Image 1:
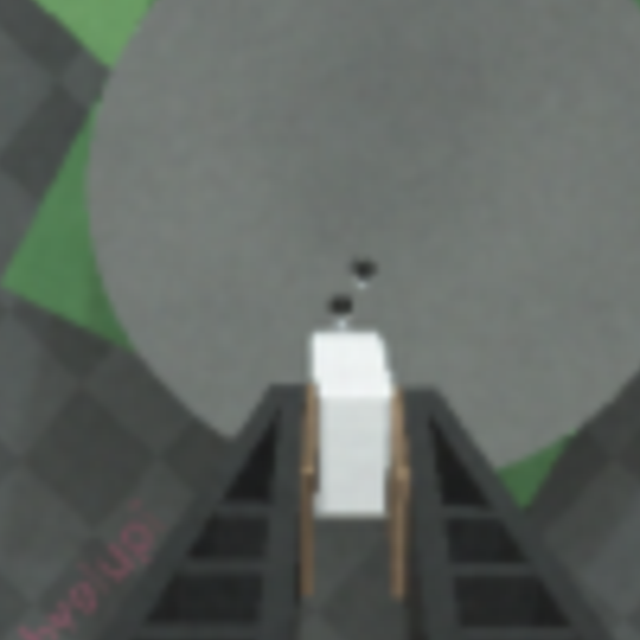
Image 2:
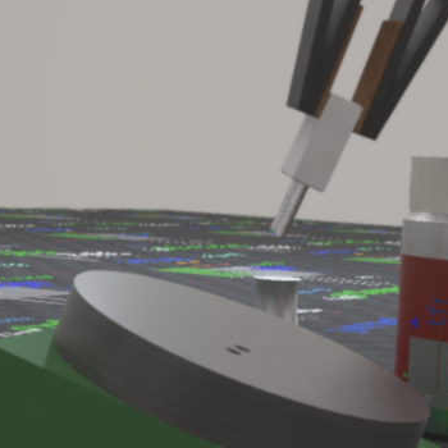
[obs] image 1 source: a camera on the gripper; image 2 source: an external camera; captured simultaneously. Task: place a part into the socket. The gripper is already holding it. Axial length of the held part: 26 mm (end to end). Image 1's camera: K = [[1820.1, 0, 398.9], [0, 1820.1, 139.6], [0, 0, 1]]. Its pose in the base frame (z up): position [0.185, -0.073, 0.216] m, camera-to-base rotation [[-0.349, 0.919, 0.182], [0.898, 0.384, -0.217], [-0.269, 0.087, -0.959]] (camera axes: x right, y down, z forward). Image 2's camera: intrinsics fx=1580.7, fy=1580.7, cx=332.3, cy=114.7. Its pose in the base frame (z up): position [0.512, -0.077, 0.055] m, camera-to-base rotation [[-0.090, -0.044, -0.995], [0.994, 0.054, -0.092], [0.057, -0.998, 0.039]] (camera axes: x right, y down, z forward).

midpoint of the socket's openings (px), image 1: [351, 289]
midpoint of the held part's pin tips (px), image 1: [339, 358]
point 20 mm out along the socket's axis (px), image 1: [347, 354]
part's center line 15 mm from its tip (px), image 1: [347, 411]
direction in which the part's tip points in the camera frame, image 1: [-0.08, -0.21, 0.97]
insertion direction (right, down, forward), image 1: [0.00, -0.25, 0.97]
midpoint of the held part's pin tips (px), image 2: [277, 233]
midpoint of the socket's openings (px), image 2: [238, 350]
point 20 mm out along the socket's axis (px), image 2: [279, 242]
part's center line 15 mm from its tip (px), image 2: [314, 154]
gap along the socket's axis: 21.5 mm
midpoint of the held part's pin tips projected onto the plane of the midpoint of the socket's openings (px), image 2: [233, 348]
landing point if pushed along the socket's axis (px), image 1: [344, 288]
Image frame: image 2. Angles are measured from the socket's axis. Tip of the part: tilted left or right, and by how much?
Left by 4.0°
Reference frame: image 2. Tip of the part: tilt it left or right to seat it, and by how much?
Right by 4.0°
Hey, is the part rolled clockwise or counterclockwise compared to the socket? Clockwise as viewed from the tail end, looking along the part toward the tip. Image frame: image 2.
counterclockwise
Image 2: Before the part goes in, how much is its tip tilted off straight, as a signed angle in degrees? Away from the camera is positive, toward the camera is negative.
-3.1°
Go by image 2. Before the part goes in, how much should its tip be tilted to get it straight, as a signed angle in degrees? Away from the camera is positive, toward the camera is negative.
+3.1°
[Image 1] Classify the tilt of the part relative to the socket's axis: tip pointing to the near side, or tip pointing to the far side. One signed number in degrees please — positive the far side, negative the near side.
+2.3
